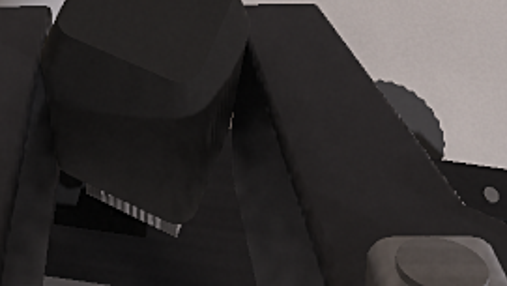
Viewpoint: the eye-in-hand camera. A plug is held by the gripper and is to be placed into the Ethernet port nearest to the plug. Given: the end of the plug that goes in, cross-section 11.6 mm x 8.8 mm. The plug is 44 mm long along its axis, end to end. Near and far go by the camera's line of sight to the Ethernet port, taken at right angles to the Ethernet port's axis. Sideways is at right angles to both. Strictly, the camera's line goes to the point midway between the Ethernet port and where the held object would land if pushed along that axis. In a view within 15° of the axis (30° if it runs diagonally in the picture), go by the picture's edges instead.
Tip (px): (142, 190)
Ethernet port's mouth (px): (102, 203)
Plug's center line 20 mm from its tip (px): (143, 121)
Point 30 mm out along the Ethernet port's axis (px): (135, 106)
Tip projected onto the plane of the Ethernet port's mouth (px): (131, 215)
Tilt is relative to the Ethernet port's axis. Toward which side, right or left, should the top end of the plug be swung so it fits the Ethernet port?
right
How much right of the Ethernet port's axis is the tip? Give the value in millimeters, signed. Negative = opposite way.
4
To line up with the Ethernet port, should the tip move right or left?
Left
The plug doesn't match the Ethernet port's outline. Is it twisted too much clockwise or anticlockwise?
clockwise
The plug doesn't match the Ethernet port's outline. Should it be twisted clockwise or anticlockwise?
anticlockwise
